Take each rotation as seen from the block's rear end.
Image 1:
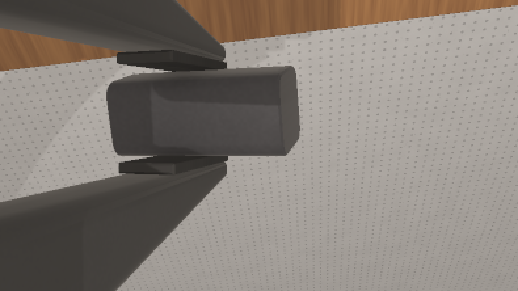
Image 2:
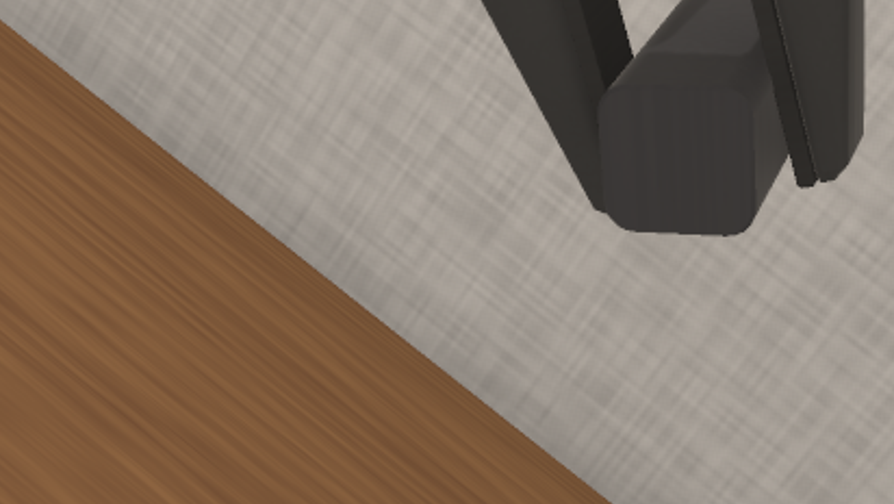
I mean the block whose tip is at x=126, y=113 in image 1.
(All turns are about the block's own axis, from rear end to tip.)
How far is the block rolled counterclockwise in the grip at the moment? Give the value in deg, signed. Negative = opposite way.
13
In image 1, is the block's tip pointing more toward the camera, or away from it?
Away
